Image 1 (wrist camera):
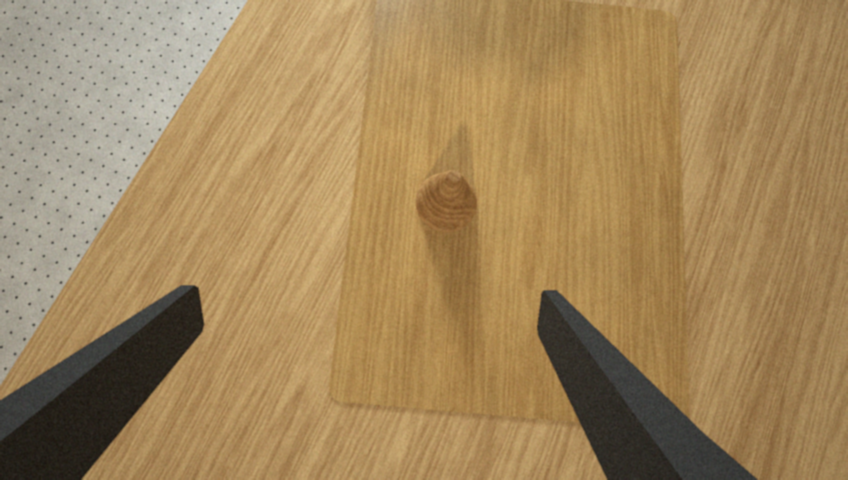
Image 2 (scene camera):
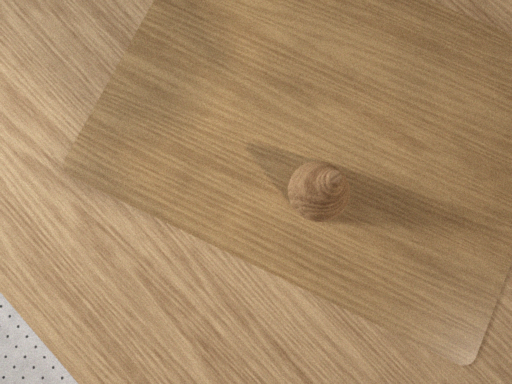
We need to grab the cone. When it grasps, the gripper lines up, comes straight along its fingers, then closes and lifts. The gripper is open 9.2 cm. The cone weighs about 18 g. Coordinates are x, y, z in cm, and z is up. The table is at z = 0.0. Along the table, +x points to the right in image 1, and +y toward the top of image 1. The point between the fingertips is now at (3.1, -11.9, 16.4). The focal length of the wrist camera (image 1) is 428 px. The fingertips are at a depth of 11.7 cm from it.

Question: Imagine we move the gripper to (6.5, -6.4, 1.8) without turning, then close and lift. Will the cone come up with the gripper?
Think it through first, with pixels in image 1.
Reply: Open fingertips: (374, 226) and (519, 229)
Their height above the table: 1.8 cm
Way in: clear.
Between the pads: nothing. They close 0.3 cm short of it.
Answer: No.

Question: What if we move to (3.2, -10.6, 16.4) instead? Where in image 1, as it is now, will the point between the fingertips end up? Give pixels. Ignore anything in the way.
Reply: (377, 262)

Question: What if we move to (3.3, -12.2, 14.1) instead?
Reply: (382, 318)

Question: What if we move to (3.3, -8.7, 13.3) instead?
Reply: (385, 221)
